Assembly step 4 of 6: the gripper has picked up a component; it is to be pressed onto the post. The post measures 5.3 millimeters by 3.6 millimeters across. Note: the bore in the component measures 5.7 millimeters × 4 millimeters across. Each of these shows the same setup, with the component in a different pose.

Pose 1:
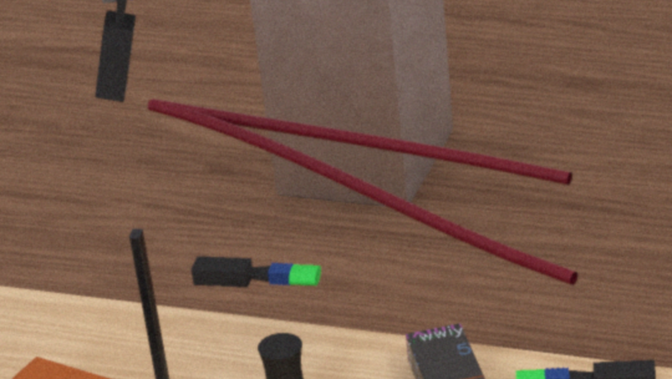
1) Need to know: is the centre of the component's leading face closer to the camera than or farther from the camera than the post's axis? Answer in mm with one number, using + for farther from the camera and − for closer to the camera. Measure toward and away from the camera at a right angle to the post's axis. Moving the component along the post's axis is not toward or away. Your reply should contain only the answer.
-2
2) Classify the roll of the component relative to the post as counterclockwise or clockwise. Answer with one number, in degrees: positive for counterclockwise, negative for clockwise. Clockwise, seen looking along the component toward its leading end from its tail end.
9.2
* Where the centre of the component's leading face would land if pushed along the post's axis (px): [137, 236]

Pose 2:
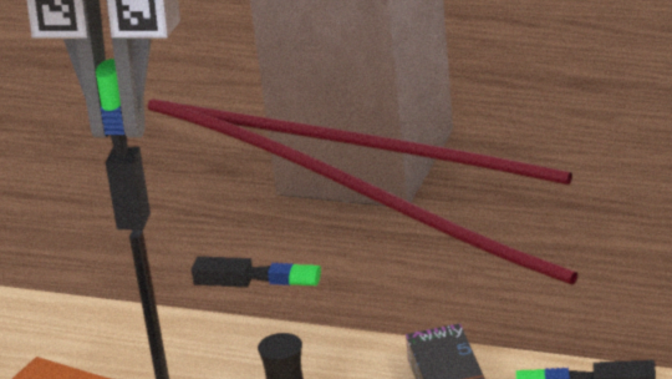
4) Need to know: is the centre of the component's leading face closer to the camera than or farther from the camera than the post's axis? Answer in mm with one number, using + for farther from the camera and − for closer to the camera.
0
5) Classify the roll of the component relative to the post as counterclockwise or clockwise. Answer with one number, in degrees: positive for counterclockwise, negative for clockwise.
0.0
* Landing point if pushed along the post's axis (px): [135, 233]

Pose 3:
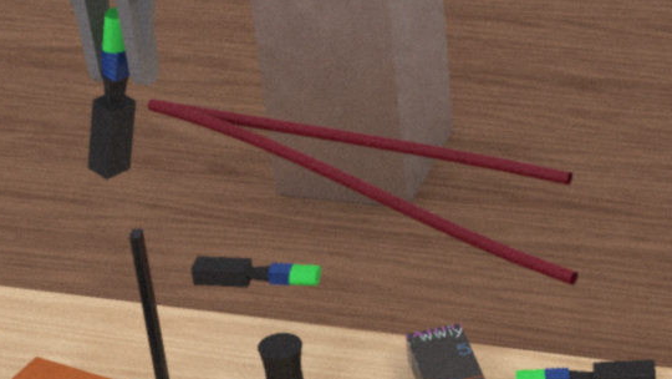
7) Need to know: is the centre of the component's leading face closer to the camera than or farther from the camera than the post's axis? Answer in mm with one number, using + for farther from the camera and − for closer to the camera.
-2
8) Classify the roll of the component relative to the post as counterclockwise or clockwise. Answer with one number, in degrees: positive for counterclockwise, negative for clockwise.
-30.5
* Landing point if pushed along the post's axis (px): [121, 238]

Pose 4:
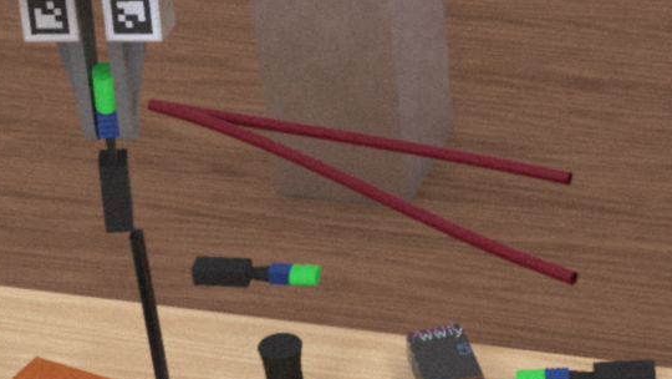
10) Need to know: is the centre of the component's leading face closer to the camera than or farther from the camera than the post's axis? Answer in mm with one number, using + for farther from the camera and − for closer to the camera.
2
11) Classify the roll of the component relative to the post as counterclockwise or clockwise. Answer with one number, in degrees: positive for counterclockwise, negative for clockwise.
13.6
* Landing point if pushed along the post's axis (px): [121, 232]

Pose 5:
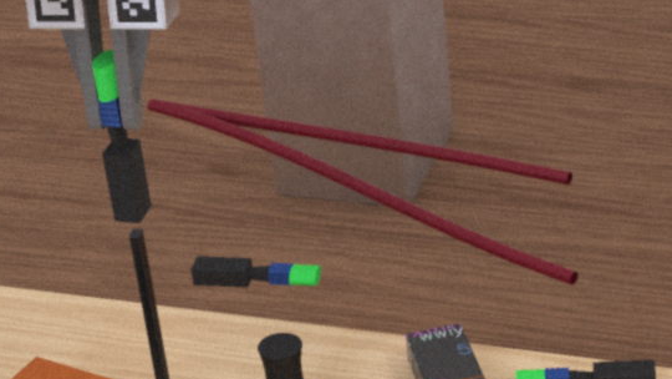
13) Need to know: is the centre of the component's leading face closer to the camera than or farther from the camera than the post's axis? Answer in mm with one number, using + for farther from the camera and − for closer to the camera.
-2
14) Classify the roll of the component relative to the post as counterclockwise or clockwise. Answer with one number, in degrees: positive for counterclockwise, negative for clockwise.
-8.1
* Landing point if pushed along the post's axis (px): [137, 236]

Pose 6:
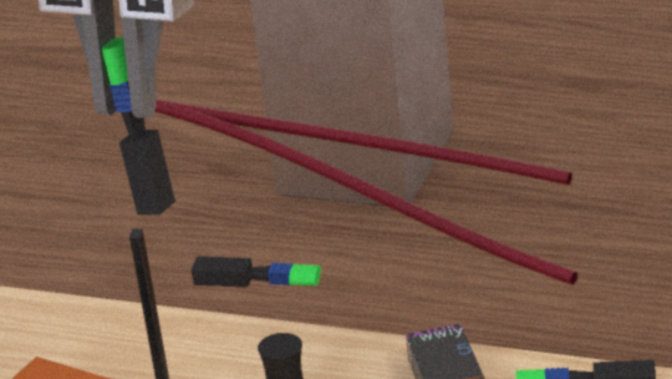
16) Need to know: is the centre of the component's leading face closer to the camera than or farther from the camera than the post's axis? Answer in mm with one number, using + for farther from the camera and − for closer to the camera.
-3
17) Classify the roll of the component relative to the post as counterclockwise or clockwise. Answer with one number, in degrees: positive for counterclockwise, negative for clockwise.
-13.2
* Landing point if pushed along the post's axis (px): [161, 234]
